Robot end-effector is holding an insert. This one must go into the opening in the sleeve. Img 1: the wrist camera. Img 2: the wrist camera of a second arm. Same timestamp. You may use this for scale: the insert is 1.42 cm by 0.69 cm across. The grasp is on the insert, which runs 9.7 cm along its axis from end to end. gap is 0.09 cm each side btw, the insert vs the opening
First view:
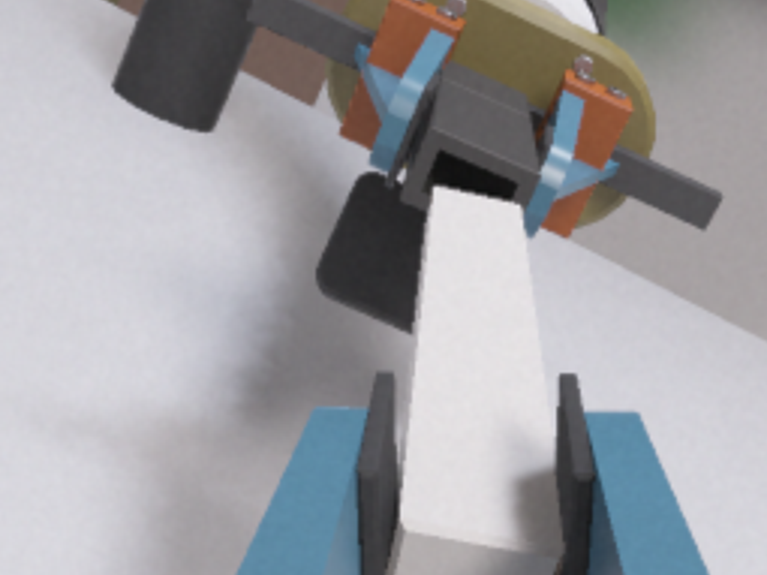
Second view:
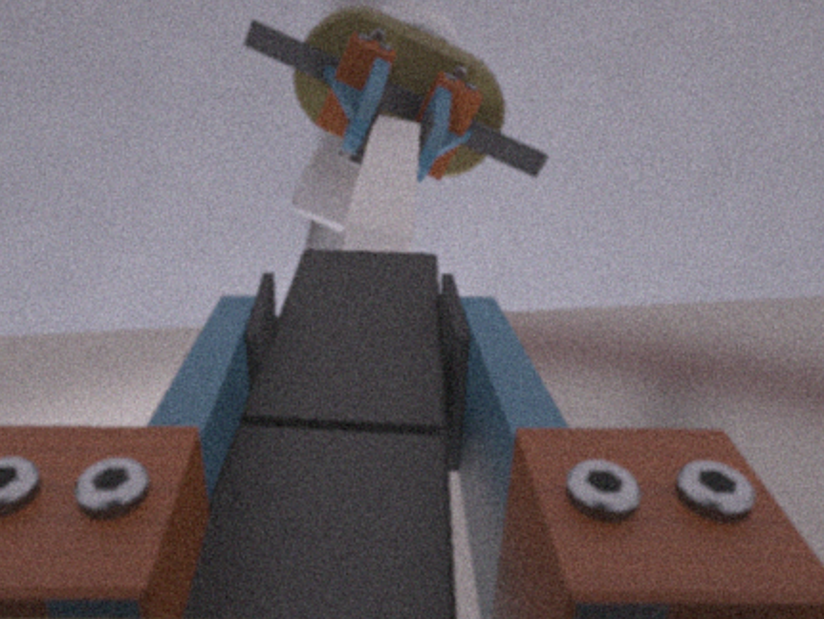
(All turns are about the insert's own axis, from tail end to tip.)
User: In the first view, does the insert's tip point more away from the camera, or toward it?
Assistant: Away
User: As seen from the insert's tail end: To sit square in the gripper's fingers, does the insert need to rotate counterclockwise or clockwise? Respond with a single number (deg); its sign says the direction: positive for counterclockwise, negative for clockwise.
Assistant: 12.1
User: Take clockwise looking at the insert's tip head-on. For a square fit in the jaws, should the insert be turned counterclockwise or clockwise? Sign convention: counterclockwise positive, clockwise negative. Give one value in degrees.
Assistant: -12.1
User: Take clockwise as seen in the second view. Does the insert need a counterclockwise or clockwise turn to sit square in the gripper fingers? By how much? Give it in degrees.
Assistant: Clockwise, 12.1°
